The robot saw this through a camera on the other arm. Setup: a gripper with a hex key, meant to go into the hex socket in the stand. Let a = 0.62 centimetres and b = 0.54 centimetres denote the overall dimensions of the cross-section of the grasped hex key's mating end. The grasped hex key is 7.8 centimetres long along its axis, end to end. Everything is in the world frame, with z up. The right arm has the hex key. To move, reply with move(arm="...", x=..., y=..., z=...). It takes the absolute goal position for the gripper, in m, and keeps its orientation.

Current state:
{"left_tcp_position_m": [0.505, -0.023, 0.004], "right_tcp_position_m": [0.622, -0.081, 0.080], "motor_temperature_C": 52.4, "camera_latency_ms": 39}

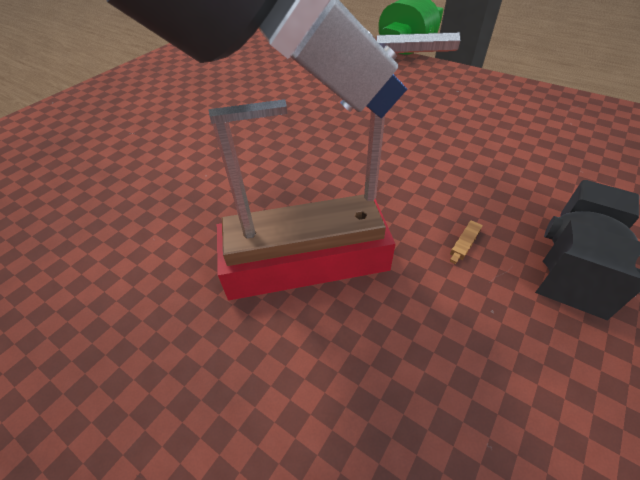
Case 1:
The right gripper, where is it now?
[0.622, -0.081, 0.080]
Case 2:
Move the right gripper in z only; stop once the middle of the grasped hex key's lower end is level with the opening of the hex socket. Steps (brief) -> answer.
Now at [0.622, -0.081, 0.080]
Move by [0.000, 0.000, -0.012]
x: 0.622 + 0.000 = 0.622
y: -0.081 + 0.000 = -0.081
z: 0.080 - 0.012 = 0.068
Answer: move(arm="right", x=0.622, y=-0.081, z=0.068)
